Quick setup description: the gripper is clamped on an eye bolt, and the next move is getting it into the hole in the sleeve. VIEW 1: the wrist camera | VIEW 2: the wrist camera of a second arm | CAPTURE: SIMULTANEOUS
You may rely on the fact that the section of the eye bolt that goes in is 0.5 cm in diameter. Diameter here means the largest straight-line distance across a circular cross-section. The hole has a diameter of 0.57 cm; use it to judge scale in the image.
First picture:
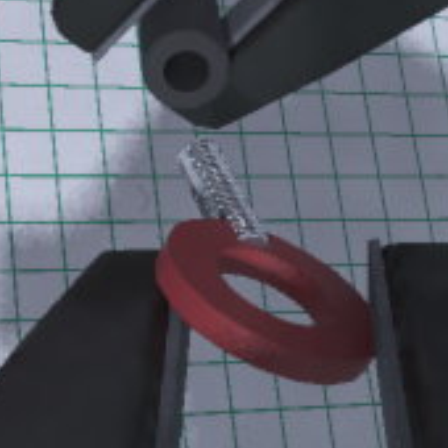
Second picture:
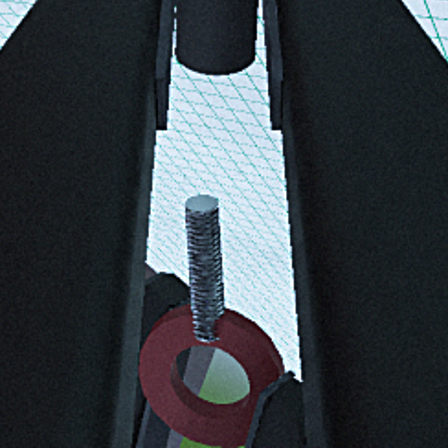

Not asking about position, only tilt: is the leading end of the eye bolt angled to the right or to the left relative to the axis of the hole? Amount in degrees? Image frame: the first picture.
Left, 9°

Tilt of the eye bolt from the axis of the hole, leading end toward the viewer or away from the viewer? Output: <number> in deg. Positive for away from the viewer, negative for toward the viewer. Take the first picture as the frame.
1

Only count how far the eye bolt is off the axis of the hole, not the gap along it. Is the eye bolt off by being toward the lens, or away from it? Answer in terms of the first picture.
Toward the lens, 1.5 mm.

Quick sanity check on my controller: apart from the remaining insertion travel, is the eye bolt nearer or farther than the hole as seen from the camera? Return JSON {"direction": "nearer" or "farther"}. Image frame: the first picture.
{"direction": "nearer"}
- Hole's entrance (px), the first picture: (186, 71)
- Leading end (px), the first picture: (199, 157)
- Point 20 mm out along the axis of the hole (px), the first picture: (199, 157)
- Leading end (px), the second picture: (201, 202)
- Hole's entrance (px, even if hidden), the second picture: (215, 56)
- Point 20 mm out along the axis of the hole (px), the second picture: (209, 183)
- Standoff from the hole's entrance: 22.4 mm
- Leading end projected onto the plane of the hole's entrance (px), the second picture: (206, 60)
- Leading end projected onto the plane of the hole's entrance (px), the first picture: (185, 60)
